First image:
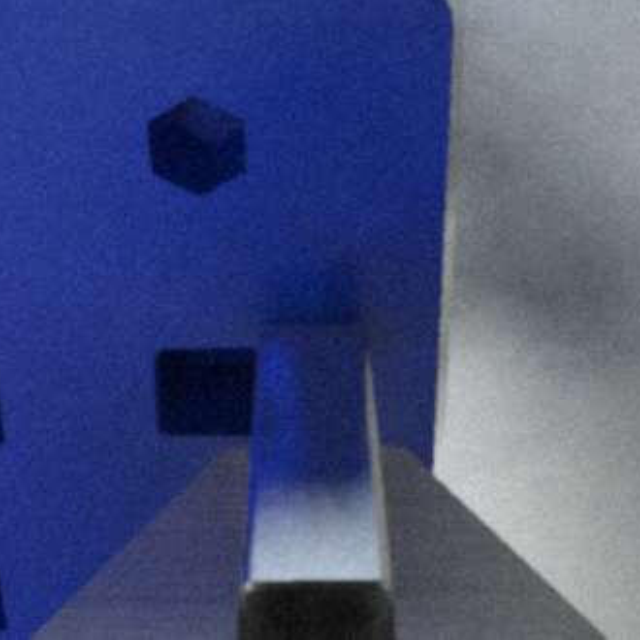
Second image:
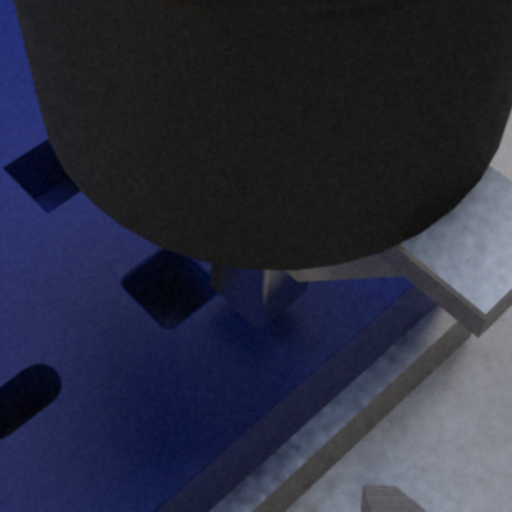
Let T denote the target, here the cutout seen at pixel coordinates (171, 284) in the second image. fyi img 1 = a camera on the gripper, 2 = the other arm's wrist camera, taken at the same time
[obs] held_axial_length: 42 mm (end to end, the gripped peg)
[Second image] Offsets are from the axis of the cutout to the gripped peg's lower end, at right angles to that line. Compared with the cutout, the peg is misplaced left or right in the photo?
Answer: Right
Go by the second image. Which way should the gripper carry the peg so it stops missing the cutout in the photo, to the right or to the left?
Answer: It should carry it to the left.
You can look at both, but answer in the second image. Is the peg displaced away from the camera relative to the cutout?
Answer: No
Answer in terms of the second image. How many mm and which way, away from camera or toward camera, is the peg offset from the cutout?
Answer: 3 mm toward the camera.
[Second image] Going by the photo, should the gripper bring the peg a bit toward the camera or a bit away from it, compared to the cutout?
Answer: A bit away from the camera, 3 mm.
